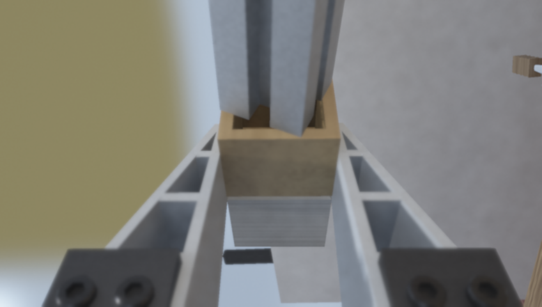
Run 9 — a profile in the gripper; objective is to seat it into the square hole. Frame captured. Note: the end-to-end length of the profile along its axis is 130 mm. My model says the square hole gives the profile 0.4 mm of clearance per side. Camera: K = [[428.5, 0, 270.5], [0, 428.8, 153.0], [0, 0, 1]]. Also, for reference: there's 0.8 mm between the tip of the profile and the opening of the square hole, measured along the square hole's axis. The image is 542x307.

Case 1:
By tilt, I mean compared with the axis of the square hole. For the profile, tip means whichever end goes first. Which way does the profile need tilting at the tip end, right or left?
Right

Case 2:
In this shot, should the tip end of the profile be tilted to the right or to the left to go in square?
It should be tilted to the right.

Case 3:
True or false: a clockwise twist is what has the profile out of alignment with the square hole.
True

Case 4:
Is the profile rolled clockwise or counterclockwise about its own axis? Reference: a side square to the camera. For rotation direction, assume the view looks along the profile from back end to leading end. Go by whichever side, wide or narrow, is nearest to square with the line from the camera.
clockwise
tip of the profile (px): (277, 95)
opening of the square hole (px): (278, 98)
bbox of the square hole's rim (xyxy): [232, 70, 325, 129]
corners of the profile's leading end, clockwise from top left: (257, 60), (331, 82), (301, 137), (219, 109)
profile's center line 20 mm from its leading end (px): (280, 21)
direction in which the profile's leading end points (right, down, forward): [-0.02, 0.64, 0.77]
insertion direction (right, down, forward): [0.02, 0.67, 0.74]
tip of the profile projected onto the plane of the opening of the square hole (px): (277, 98)
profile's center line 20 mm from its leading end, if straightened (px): (276, 19)
